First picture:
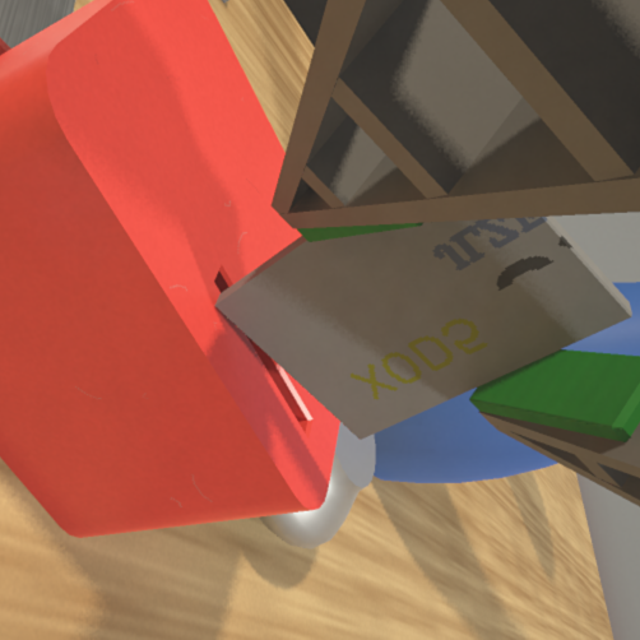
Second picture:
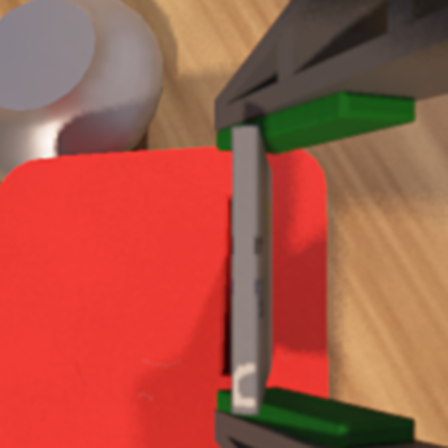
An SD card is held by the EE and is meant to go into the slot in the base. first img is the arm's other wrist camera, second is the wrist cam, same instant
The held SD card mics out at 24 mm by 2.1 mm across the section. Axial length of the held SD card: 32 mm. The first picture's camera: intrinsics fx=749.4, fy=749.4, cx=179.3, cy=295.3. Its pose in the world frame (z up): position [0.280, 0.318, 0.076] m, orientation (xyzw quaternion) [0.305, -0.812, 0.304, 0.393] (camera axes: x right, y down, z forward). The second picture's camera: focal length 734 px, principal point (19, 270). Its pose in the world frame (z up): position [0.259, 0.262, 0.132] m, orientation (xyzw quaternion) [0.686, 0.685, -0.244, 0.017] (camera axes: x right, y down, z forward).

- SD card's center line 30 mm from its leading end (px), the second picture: (245, 270)
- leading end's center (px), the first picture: (290, 369)
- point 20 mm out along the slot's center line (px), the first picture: (432, 315)

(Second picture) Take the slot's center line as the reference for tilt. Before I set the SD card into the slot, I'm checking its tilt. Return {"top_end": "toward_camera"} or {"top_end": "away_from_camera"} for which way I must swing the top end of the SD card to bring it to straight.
{"top_end": "away_from_camera"}

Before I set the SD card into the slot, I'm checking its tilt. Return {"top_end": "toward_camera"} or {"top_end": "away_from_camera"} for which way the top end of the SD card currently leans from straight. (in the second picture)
{"top_end": "toward_camera"}

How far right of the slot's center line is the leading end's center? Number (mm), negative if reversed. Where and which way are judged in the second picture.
3.6

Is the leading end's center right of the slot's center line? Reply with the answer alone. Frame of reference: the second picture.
yes
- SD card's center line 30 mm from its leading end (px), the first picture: (531, 231)
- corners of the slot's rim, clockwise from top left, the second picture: (228, 193), (248, 192), (243, 374), (221, 373)
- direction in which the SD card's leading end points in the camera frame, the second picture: [0.36, 0.00, 0.93]
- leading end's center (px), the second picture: (263, 270)
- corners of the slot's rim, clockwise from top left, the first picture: (222, 269), (311, 419), (307, 434), (216, 282)
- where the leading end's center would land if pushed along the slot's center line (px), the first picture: (260, 376)
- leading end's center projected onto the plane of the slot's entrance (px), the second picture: (265, 279)
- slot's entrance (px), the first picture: (266, 355)
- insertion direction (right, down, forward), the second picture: [0.36, 0.31, 0.88]
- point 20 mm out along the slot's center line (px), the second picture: (217, 223)
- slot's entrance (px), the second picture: (235, 280)
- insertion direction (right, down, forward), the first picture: [-0.82, 0.25, 0.51]

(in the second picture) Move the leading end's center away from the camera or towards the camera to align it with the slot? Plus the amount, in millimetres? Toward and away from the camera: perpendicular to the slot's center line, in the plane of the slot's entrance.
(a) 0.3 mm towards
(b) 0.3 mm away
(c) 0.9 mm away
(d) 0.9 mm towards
c

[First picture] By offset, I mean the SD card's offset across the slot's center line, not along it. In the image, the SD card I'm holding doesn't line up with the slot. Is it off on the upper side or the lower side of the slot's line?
lower

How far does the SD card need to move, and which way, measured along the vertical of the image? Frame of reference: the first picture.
2.2 mm toward the top
